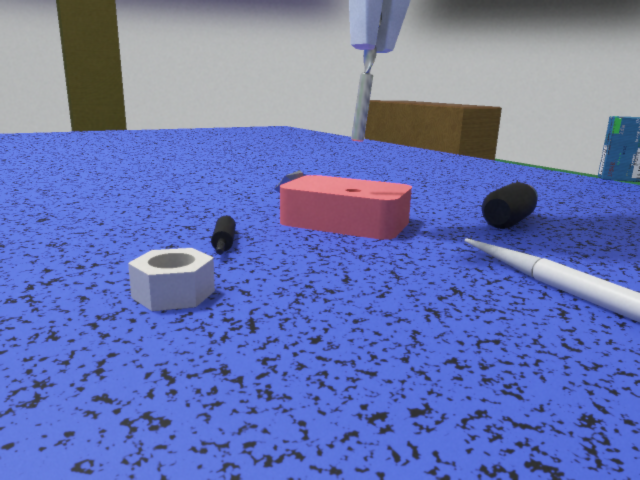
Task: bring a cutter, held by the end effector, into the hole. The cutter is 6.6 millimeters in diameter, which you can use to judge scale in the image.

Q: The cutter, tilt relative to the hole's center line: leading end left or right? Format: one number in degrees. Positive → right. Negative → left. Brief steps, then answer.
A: Leading end at [357, 141]
30 mm back along its center line: [366, 80]
If it were straight, that would be at [360, 79]
The difference has a component of 5.8 px right
At about 2.01 px/mm, that's 5.8 / 2.01 = 2.9 mm
Its top leans asin(2.9 / 30) = 6° that way, so its leading end points left
Final answer: -6
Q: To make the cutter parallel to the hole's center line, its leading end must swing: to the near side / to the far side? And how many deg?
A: far side, 4°
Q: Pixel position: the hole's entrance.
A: [353, 190]
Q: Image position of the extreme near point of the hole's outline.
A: [353, 192]
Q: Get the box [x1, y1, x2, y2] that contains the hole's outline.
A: [345, 188, 361, 192]
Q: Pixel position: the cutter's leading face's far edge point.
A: [357, 140]
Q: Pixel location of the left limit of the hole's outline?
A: [345, 190]
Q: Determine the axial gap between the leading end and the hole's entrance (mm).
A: 26.9 mm
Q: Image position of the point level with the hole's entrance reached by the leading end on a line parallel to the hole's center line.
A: [354, 192]
